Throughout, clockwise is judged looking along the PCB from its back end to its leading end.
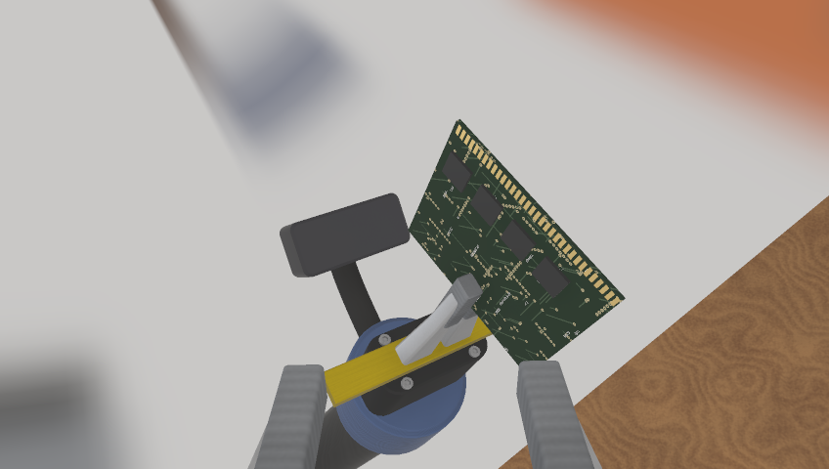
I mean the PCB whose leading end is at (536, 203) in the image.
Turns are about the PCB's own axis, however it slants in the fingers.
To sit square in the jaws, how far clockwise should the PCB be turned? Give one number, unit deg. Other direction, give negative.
-10

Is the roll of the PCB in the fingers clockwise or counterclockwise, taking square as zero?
clockwise
